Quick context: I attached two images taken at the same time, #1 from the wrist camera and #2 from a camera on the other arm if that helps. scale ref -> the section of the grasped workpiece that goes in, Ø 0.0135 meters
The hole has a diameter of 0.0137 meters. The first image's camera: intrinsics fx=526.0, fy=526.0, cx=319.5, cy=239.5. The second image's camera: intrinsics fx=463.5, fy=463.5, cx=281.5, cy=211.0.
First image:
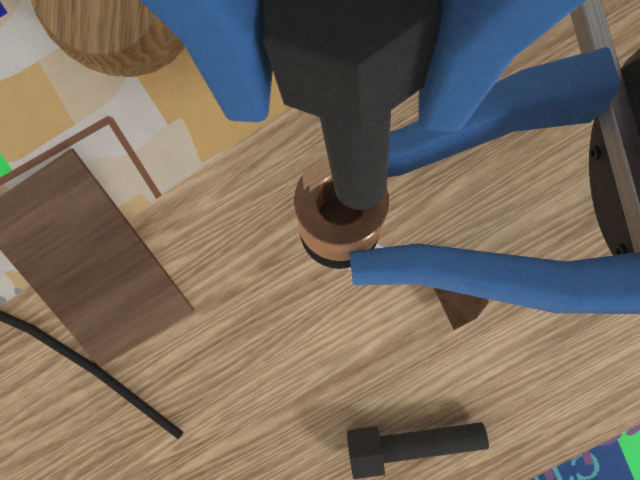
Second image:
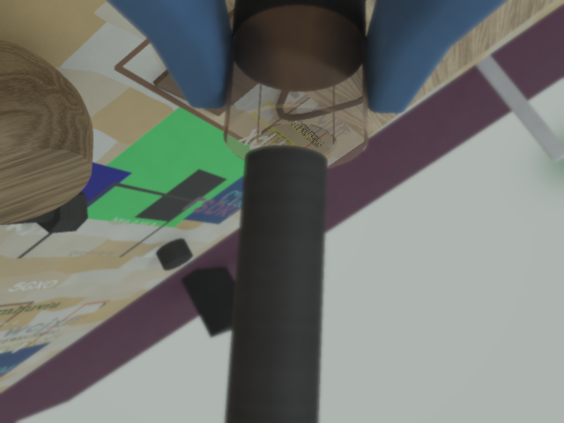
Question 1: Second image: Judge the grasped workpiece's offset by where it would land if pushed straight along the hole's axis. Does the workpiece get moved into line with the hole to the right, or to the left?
right
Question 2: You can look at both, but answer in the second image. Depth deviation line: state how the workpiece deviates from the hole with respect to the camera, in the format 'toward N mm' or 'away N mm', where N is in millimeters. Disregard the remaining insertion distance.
toward 4.9 mm
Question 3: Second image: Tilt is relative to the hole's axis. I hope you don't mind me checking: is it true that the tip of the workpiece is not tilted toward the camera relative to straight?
No
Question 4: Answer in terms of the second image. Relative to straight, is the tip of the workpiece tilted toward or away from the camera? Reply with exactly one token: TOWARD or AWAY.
TOWARD
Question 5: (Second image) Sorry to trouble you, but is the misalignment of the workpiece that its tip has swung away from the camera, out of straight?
No
